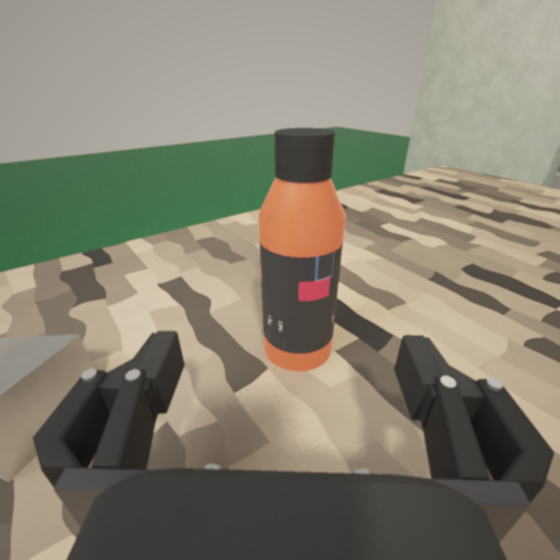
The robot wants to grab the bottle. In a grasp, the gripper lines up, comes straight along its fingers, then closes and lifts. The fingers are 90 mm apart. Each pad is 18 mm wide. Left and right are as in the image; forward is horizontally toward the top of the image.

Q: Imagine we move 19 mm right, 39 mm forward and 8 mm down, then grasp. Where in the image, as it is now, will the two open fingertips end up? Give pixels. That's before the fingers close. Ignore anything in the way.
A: (238, 308) and (407, 311)

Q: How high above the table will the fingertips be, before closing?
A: 50 mm

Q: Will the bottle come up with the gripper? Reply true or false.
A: false
